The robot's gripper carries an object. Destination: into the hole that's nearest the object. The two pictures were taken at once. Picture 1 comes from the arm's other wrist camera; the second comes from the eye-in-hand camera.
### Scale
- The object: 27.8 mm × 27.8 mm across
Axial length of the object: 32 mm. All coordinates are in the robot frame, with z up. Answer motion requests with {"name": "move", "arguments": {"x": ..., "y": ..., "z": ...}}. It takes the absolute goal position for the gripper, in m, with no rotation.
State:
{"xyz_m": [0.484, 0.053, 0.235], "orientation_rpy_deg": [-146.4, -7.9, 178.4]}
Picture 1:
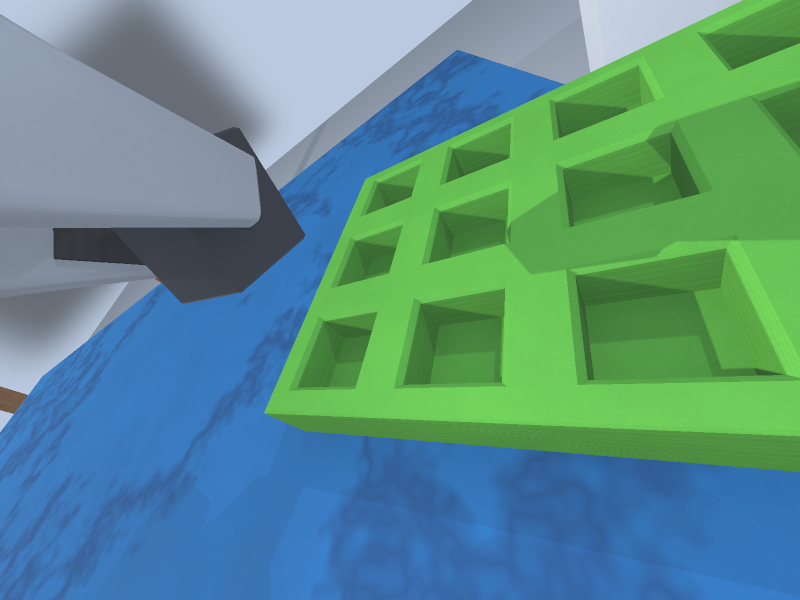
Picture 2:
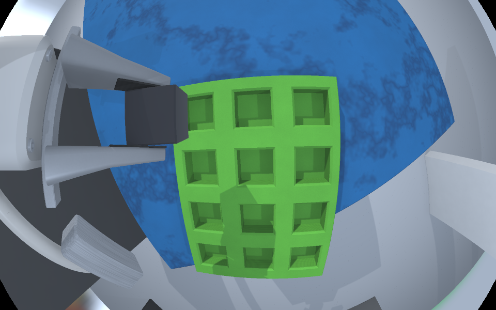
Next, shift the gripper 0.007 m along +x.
{"name": "move", "arguments": {"x": 0.491, "y": 0.053, "z": 0.235}}
